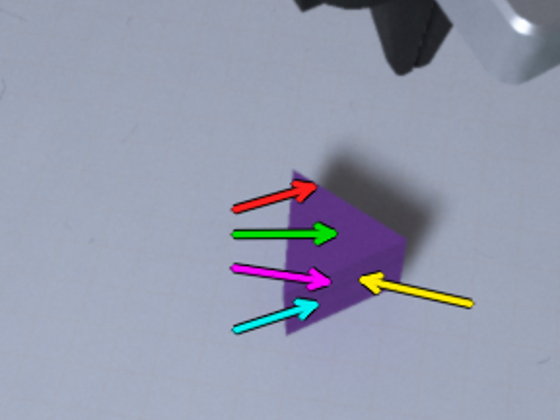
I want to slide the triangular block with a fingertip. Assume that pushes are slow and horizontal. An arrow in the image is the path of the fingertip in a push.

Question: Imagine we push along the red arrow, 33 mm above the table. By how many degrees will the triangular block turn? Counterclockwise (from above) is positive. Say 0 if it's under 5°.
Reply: -31
